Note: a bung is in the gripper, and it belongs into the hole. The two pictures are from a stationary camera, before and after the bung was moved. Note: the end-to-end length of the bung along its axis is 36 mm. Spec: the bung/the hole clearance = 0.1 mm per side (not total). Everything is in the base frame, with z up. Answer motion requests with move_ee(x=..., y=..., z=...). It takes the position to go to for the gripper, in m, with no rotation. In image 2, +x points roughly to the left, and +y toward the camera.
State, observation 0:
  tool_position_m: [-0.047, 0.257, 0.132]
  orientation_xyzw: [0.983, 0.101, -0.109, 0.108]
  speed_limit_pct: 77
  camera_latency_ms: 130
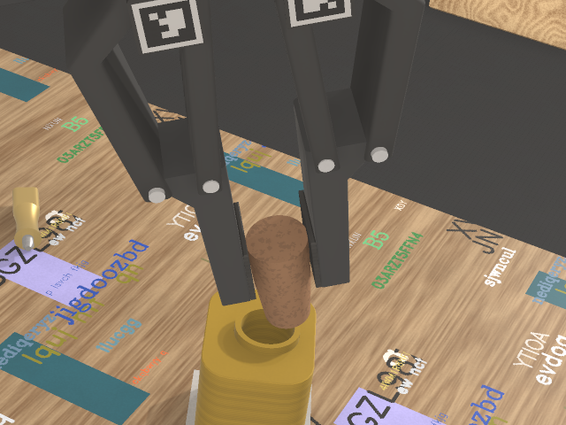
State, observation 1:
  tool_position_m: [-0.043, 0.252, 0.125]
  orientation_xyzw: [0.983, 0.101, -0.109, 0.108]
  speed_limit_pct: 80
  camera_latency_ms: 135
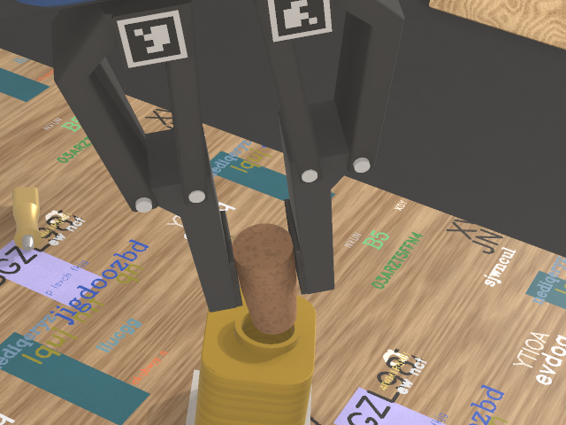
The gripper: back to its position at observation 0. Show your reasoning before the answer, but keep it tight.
Now at [-0.043, 0.252, 0.125]
Move by [-0.004, 0.005, 0.007]
x: -0.043 - 0.004 = -0.047
y: 0.252 + 0.005 = 0.257
z: 0.125 + 0.007 = 0.132
So: move_ee(x=-0.047, y=0.257, z=0.132)

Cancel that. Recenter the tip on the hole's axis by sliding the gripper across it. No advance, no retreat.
move_ee(x=-0.042, y=0.247, z=0.125)
